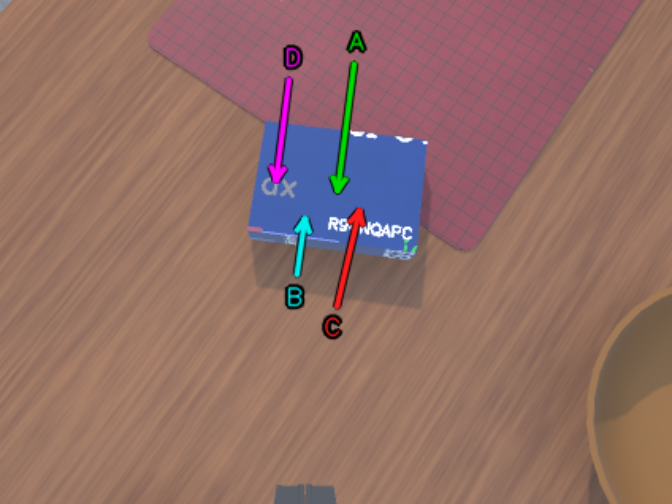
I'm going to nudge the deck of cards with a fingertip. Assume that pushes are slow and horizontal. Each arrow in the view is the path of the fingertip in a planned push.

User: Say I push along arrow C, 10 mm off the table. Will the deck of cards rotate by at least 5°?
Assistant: Yes
